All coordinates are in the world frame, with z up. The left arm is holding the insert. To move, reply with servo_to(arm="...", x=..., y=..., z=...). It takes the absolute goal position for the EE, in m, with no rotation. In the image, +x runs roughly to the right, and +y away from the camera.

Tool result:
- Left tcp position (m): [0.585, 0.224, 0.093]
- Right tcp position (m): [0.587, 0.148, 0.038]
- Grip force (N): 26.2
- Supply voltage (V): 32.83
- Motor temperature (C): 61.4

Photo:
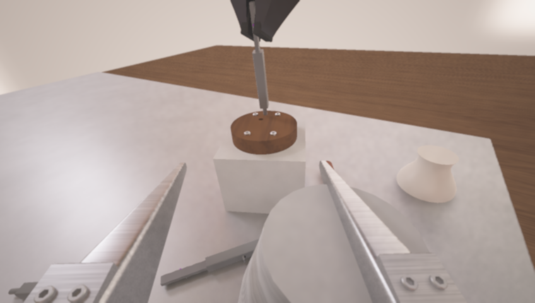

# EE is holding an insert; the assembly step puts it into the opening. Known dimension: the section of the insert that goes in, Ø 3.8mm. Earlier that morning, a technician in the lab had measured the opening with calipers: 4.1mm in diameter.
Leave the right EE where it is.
servo_to(arm="right", x=0.587, y=0.148, z=0.038)

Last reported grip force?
26.2 N
